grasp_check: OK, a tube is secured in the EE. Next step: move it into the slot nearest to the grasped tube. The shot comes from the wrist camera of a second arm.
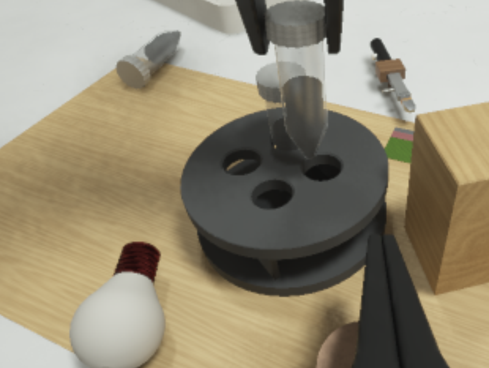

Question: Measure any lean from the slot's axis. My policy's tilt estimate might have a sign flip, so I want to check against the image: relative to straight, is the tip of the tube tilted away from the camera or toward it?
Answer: The tip is tilted toward the camera.
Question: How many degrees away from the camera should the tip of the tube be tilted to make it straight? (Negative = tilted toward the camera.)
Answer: 2°
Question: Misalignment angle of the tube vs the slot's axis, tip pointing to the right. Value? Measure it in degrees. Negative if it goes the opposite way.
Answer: -1
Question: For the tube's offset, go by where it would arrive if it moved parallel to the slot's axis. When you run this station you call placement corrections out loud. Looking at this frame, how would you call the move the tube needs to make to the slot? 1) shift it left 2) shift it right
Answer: 2
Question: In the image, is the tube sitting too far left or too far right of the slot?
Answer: Left
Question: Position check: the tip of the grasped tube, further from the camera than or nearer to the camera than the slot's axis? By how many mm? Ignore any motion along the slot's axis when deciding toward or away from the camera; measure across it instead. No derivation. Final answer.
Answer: Nearer, 3.7 mm
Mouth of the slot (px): [321, 166]
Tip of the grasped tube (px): [309, 156]
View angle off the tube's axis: 52 degrees
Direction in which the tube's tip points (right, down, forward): [0.03, 0.71, 0.70]
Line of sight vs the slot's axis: 48 degrees
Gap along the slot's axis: 9.7 mm
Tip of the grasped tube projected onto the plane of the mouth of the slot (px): [311, 172]
